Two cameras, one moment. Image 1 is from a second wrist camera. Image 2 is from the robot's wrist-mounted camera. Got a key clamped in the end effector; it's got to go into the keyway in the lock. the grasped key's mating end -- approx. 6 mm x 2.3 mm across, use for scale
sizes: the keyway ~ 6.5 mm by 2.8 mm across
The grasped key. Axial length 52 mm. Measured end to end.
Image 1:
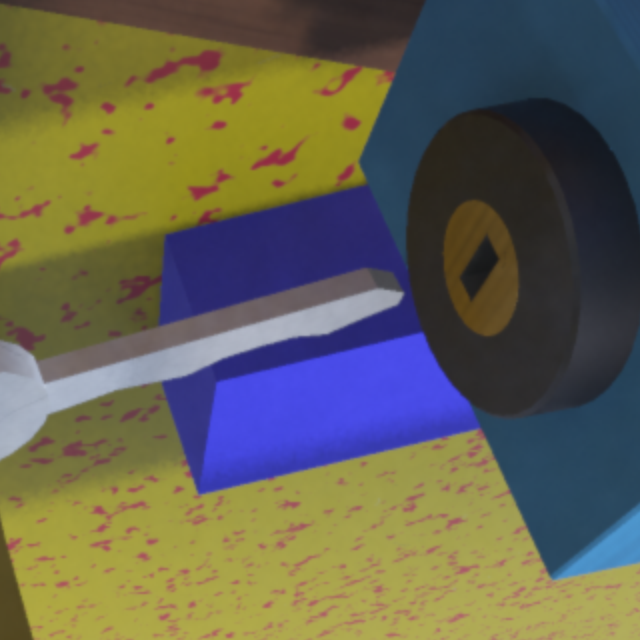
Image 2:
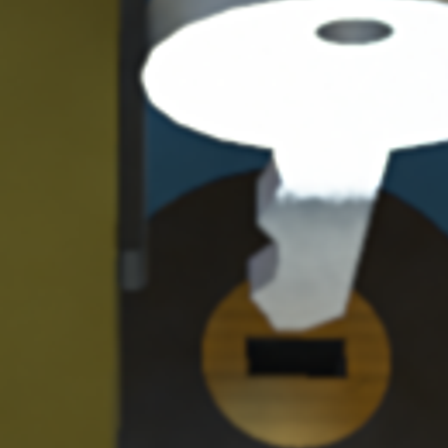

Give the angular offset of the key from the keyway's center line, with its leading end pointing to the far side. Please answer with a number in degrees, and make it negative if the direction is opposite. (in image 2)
5
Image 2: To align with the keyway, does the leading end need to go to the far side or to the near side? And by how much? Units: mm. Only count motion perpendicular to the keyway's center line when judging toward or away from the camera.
0.0 mm
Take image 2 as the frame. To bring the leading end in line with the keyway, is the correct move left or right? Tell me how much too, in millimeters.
1.1 mm right
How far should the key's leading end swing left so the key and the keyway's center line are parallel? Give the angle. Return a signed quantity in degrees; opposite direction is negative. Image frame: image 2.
1
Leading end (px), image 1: (395, 288)
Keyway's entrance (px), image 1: (479, 268)
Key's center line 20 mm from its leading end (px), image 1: (181, 349)
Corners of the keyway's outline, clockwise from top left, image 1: (487, 233), (500, 259), (471, 302), (459, 277)
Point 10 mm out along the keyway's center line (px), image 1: (369, 289)
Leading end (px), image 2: (289, 310)
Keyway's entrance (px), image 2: (296, 357)
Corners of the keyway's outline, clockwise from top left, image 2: (245, 336), (346, 337), (347, 378), (245, 377)
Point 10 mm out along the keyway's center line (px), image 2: (311, 298)
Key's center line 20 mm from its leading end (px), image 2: (312, 201)
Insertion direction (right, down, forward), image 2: [-0.08, 0.47, 0.88]
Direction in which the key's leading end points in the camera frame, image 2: [-0.05, 0.40, 0.91]
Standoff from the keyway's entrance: 7.2 mm
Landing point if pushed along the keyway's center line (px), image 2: (279, 353)
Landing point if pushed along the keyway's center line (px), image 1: (473, 272)
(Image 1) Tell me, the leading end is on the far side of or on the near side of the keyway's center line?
Far side
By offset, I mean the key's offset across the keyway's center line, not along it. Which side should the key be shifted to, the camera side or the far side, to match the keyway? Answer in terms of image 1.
The camera side, 1.1 mm.
